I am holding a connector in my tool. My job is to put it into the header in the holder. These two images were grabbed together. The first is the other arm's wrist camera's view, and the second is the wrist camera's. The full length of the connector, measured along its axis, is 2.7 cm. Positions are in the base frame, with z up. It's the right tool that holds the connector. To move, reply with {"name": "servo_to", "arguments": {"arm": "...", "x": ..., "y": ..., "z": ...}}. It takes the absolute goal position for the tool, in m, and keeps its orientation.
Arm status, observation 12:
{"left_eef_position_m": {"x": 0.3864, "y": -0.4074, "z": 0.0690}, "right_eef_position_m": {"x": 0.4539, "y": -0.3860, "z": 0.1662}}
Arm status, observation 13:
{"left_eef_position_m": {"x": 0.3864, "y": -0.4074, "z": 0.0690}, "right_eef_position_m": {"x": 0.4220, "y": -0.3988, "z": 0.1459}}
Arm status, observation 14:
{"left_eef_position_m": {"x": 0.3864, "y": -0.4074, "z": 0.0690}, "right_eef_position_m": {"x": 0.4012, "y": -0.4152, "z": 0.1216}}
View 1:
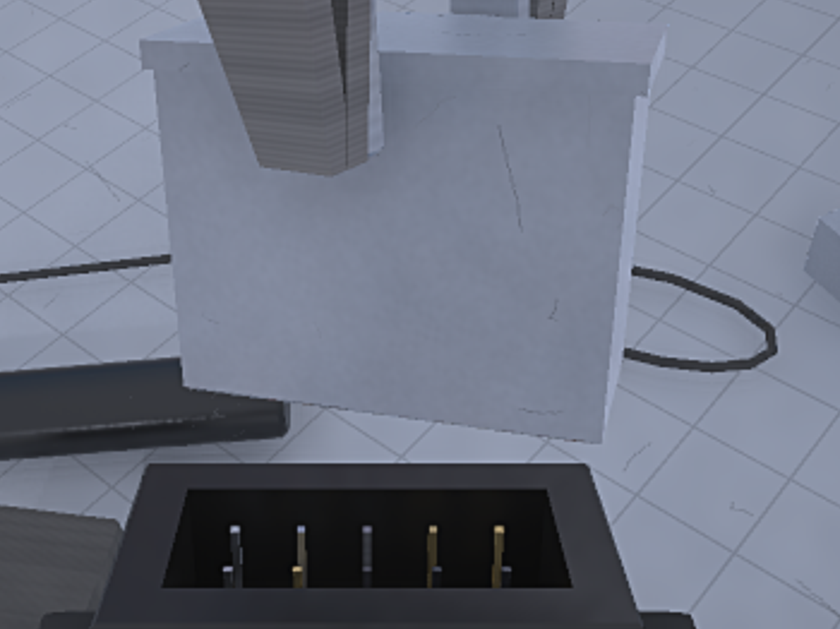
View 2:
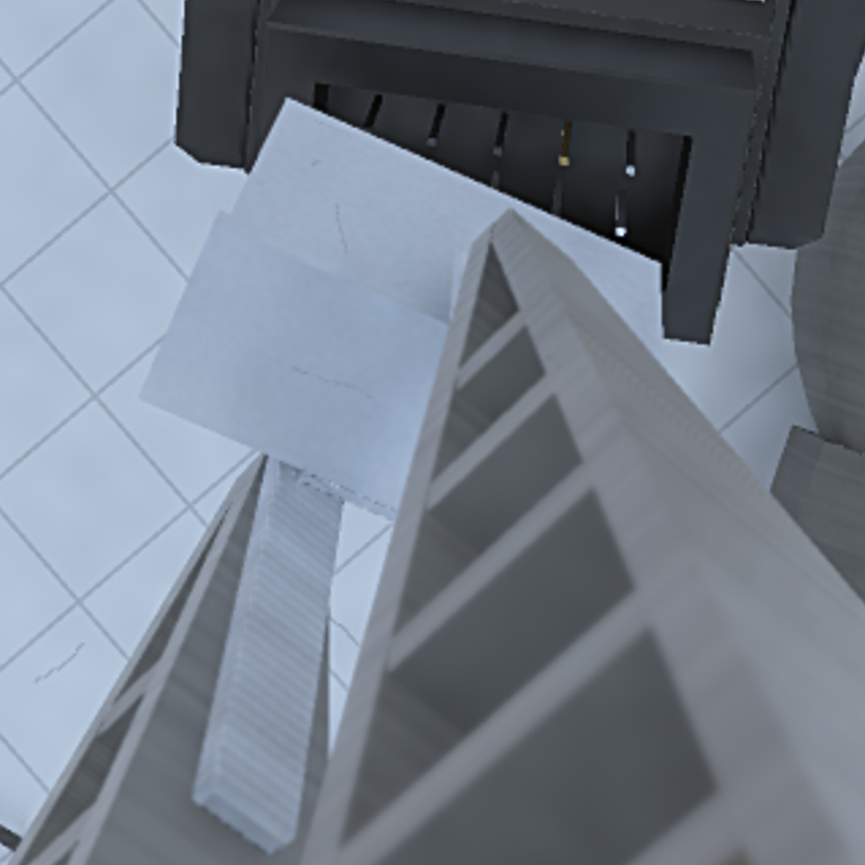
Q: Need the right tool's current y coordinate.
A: -0.4152
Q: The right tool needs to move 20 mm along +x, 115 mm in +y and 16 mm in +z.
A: {"name": "servo_to", "arguments": {"arm": "right", "x": 0.4212, "y": -0.3002, "z": 0.1376}}
